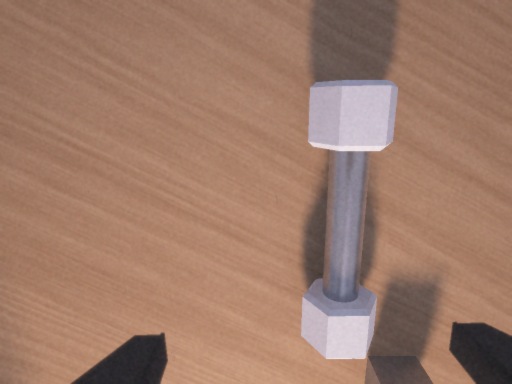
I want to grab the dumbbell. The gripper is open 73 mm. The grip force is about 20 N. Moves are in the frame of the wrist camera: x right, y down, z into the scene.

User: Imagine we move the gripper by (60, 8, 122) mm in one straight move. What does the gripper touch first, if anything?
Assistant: Nothing

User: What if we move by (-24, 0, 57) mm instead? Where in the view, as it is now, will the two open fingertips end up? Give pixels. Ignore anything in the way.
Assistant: (145, 285) and (316, 278)

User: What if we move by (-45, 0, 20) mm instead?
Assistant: (39, 317) and (270, 308)
